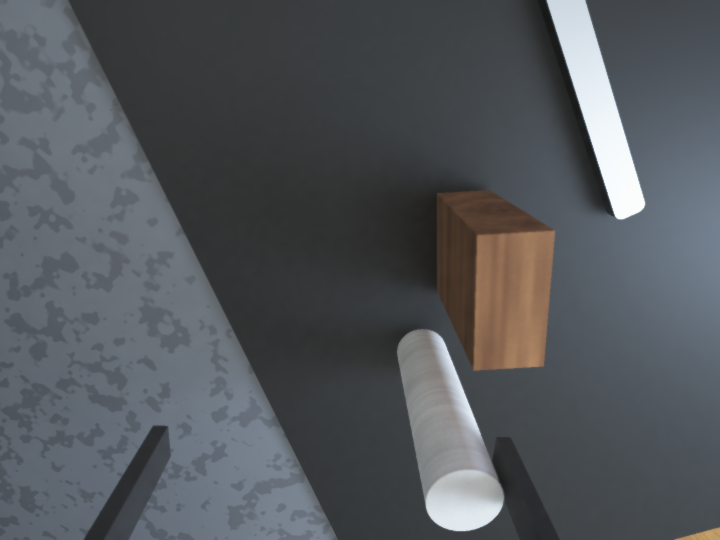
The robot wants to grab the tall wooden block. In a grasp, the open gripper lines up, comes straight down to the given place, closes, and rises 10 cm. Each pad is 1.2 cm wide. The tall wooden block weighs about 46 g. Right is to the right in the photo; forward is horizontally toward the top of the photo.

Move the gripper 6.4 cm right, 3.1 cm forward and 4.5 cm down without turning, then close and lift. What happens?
It's held firmly, and lifts cleanly.

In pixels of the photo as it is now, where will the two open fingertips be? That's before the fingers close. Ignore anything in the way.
(360, 298) and (624, 309)

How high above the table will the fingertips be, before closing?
3.2 cm
